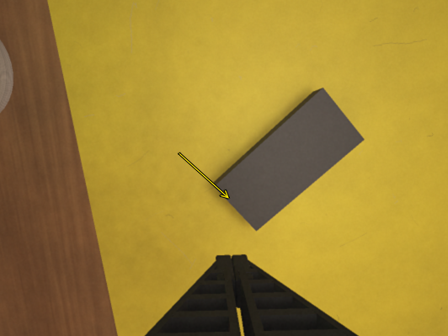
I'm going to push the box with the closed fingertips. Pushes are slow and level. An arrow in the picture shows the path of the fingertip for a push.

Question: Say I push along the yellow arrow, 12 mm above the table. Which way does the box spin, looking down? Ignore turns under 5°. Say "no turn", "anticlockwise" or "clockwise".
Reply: anticlockwise
